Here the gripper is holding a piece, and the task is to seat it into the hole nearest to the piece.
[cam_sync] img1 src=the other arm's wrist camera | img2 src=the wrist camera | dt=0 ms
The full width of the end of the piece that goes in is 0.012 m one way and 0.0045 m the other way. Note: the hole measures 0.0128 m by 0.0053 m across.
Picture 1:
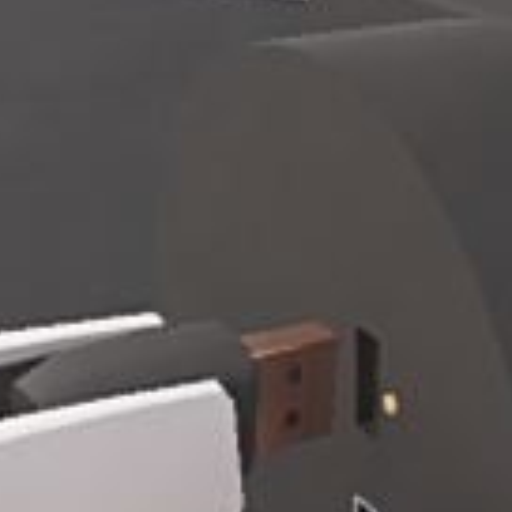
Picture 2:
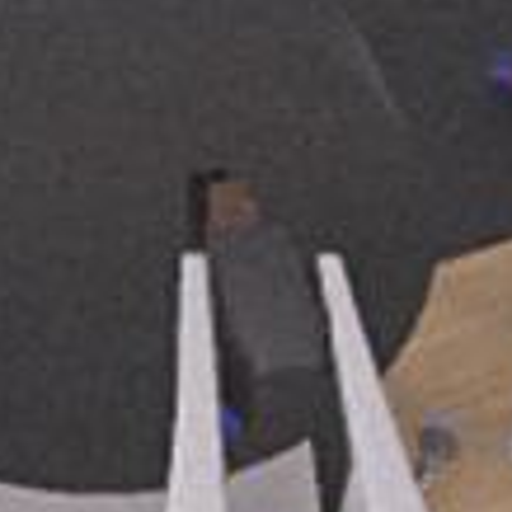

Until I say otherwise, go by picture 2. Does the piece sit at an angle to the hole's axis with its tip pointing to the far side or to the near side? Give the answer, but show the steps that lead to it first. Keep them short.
If it were straight, the piece would be seen about 39° from end-on
It's seen about 37° from end-on
Its back end leans 39 - 37 = 2° to the near side, so its tip points to the far side
So: Far side
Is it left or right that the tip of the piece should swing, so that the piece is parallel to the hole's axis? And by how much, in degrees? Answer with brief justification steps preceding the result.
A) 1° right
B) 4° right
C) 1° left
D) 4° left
Tip at [224, 219]
30 mm back along its center line: [276, 373]
If it were straight, that would be at [258, 386]
The difference has a component of 19.7 px right
At about 8.99 px/mm, that's 19.7 / 8.99 = 2.2 mm
Its back end leans asin(2.2 / 30) = 4° that way, so its tip points left
So: B
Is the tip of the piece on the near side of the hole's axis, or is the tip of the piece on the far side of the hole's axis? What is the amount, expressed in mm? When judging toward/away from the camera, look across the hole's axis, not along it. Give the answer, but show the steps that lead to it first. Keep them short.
Picture 2: tip at [224, 219], hole at [207, 208]
Picture 1: tip at [324, 378], hole at [367, 384]
Let g be the gap along the axis, d the offset away from picture 2's camera, and s the offset to the right in picture 2
s ≈ 1.9 mm
In picture 2 it looks 1.9 mm out along the axis: 0.62 g + 0.78 d - 0.01 s = 1.9
In picture 1 it looks 4.4 mm out along the axis: 0.88 g + 0.17 d - 0.44 s = 4.4
Solving: g = 6.5 mm, d = -2.7 mm
So: 2.7 mm to the near side
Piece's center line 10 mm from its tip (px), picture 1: [248, 395]
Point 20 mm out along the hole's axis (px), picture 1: [212, 424]
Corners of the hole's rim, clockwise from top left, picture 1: [355, 324], [379, 341], [378, 443], [355, 425]
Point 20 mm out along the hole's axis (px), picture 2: [226, 306]
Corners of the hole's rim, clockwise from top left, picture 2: [187, 172], [226, 169], [226, 242], [189, 245]
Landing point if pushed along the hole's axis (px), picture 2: [218, 190]
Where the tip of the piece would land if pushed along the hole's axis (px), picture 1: [373, 366]
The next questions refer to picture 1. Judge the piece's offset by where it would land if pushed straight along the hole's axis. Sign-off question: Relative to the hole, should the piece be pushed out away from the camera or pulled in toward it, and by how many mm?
Out away from the camera, 2.7 mm
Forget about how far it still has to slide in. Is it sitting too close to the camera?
Yes
